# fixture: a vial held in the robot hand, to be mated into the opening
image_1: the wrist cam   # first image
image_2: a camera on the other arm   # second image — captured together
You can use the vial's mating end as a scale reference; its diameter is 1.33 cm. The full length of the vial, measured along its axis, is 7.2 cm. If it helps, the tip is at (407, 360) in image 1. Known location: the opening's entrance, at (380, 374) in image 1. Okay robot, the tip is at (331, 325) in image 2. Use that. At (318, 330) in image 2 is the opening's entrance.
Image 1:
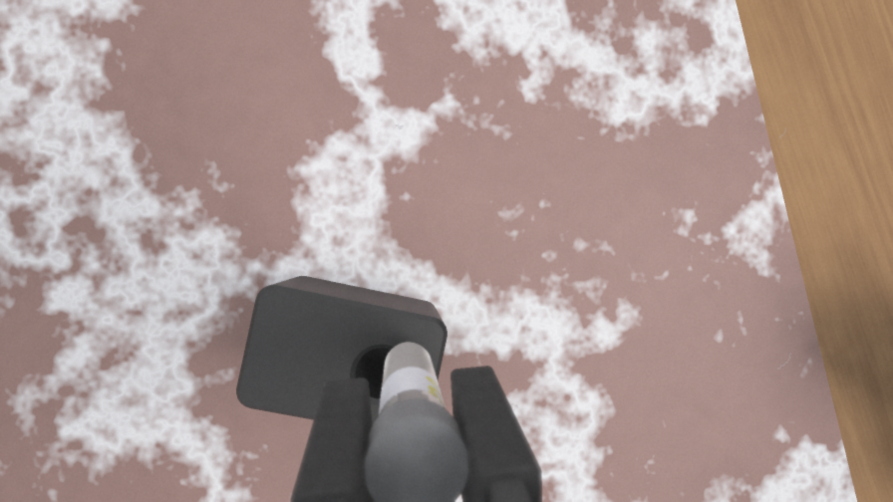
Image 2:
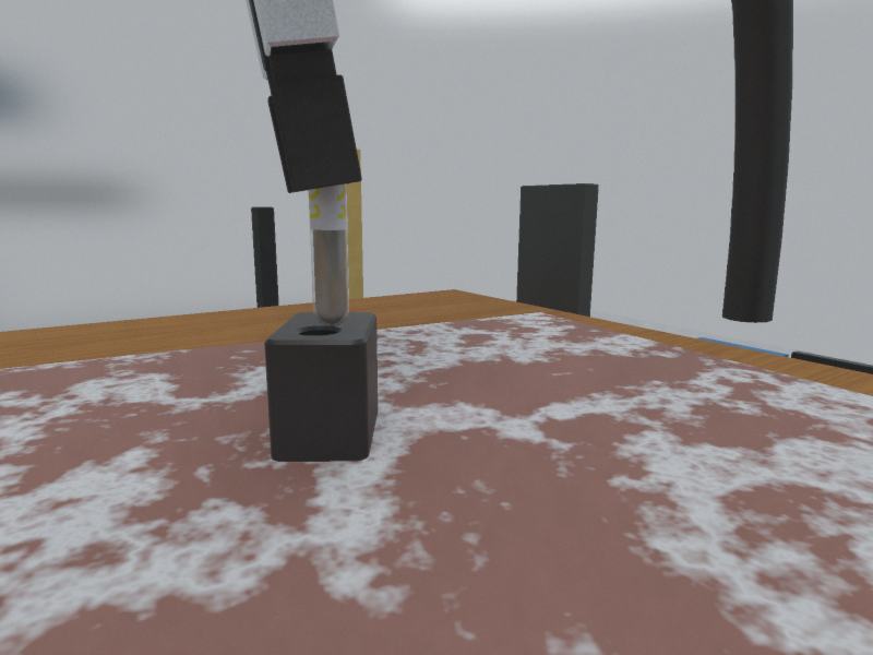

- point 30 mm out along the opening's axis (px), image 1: (376, 406)
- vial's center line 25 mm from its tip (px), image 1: (409, 384)
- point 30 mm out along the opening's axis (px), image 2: (315, 252)
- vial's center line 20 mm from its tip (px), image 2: (330, 272)
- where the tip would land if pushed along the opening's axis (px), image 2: (332, 334)
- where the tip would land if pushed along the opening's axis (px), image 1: (407, 358)

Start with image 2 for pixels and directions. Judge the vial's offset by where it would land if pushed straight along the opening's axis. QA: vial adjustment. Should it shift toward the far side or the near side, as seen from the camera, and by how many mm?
Far side, 8 mm

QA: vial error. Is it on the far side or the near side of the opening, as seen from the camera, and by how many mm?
Near side, 8 mm

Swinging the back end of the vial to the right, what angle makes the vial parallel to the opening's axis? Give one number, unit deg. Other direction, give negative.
0

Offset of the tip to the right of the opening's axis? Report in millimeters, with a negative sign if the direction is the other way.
5

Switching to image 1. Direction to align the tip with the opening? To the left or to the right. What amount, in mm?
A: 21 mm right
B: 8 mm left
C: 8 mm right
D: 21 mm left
B

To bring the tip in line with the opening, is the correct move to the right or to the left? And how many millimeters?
8 mm left

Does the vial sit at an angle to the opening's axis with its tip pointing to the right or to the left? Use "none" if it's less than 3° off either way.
none
